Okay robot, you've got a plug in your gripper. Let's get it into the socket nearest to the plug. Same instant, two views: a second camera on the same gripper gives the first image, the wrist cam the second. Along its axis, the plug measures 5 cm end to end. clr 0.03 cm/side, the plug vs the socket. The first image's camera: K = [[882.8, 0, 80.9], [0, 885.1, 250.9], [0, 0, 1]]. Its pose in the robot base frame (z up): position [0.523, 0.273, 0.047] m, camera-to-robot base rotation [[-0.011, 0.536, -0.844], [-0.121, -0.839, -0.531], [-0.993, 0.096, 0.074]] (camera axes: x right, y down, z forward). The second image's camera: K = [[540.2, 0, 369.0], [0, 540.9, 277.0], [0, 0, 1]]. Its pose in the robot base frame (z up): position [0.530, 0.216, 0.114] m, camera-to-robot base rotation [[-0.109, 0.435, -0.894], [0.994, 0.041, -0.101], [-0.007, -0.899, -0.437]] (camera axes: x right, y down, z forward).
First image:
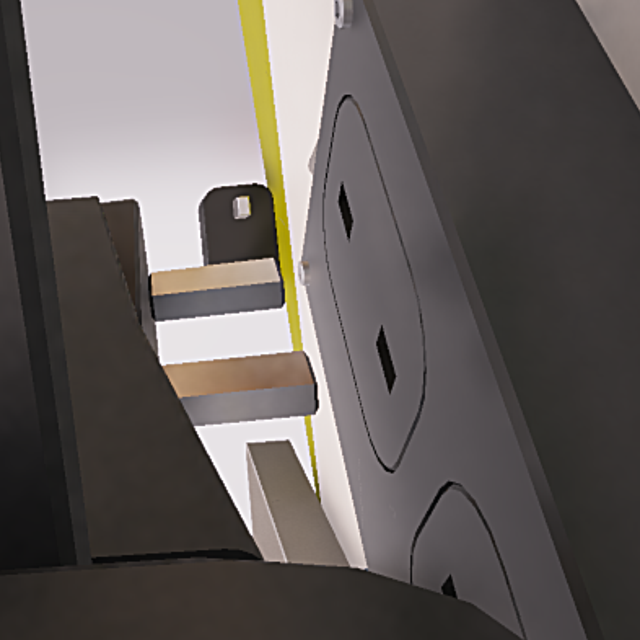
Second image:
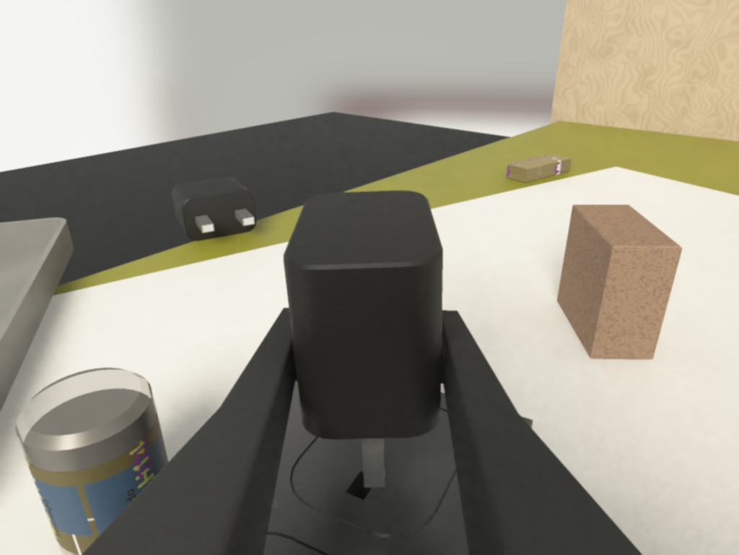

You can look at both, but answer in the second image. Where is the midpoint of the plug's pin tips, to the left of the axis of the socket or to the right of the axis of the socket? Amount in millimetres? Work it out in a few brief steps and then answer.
Tip at (374, 439), socket at (384, 452)
Gap along the axis ≈ 9.4 mm
Pushed straight in, it lands at (374, 471)
Its miss has a component of 9.0 px to the left
Scale that way ≈ 4.33 px/mm
Offset = 9.0 / 4.33 = 2.1 mm
Answer: 2.1 mm left
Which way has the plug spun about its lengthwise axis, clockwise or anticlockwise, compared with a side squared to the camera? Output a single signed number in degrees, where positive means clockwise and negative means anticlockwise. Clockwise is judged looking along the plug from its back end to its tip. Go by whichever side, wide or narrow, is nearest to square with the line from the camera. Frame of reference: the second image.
+2
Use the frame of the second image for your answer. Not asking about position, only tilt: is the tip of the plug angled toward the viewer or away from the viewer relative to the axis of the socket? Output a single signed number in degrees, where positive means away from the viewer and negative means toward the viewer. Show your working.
If it were straight, the plug would be seen about 47° from end-on
It's seen about 49° from end-on
Its back end leans 49 - 47 = 2° away from the viewer, so its tip points toward the viewer
Answer: -2
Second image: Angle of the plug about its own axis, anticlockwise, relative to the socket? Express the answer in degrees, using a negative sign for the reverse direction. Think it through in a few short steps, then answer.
Across its tip, its midline runs from (365, 439) to (383, 438)
Matched to the socket, that would run from (366, 436) to (383, 441)
So it's rolled about 27° anticlockwise
Answer: +27
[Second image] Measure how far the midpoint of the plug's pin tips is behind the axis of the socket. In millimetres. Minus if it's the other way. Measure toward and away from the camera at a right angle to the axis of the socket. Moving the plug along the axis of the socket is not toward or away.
-5.8
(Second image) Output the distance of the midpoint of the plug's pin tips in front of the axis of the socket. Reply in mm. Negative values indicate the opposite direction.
+5.8
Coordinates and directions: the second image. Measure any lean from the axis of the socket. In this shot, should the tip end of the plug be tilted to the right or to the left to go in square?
It should be tilted to the left.
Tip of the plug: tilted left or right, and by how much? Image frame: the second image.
Right by 2°
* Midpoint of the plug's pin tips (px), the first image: (296, 327)
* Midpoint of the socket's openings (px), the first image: (364, 280)
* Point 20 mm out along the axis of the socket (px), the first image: (200, 296)
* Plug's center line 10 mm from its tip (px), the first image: (211, 336)
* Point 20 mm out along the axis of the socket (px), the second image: (384, 383)
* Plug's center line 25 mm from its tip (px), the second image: (370, 340)
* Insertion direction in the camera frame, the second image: [0.01, 0.90, 0.44]
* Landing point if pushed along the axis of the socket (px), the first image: (376, 320)
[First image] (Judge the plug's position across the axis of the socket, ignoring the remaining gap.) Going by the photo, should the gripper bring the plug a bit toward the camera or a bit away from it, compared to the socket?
A bit away from the camera, 3.8 mm.
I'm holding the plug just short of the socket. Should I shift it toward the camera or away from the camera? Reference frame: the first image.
I should shift it away from the camera.
